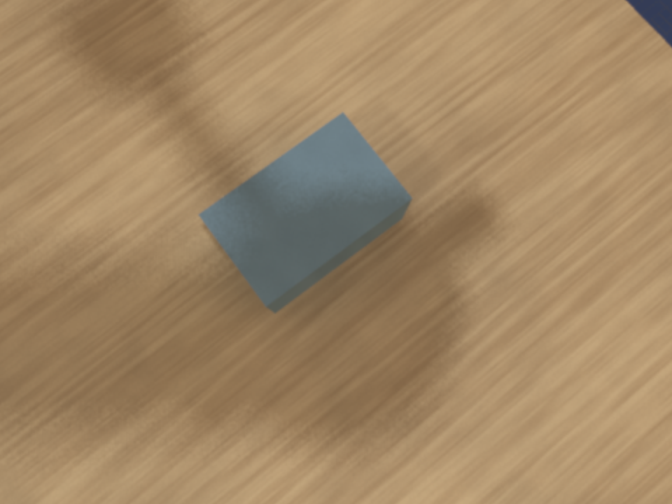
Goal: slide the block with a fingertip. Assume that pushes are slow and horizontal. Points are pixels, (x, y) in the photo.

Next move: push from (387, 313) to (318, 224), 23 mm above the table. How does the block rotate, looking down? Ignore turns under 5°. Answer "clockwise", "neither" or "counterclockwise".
neither
